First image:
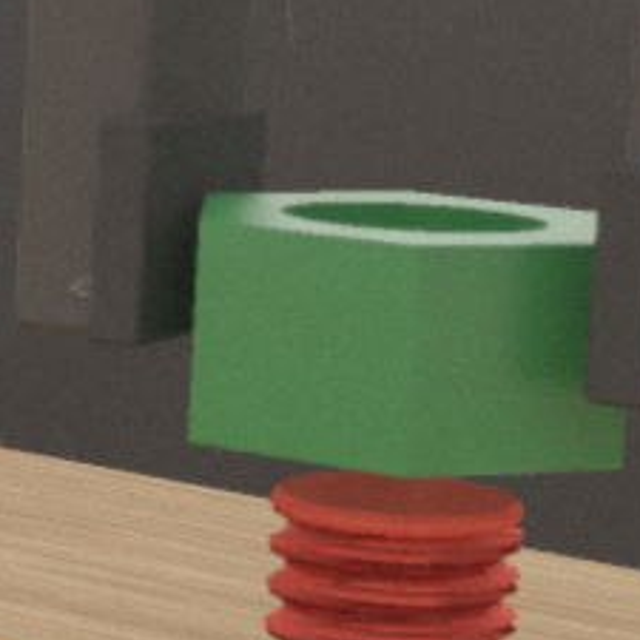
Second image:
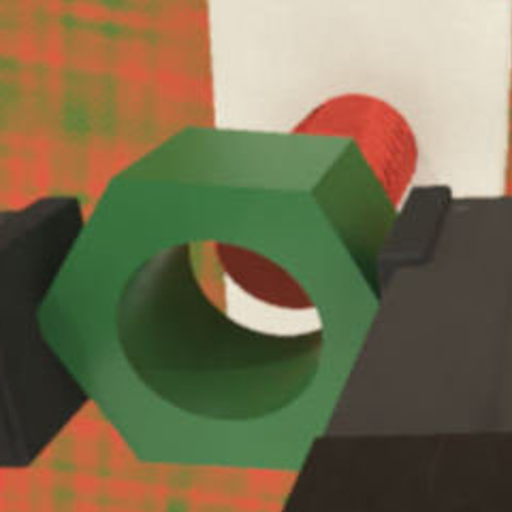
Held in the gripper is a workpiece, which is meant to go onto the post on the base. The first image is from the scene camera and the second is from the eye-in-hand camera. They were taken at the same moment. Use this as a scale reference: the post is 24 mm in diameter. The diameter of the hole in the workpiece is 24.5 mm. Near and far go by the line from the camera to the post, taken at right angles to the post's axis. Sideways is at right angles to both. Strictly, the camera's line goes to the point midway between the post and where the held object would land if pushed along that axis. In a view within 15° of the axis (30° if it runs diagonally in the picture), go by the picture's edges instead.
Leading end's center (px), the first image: x=401, y=436
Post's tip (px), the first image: x=397, y=493
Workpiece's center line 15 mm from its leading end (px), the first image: x=410, y=275
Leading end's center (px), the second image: x=276, y=259
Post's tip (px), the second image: x=288, y=243
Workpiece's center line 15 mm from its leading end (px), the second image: x=237, y=312
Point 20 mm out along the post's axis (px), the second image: x=238, y=310
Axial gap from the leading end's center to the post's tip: 5.4 mm
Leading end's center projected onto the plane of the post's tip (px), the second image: x=288, y=243
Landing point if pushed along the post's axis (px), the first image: x=397, y=493
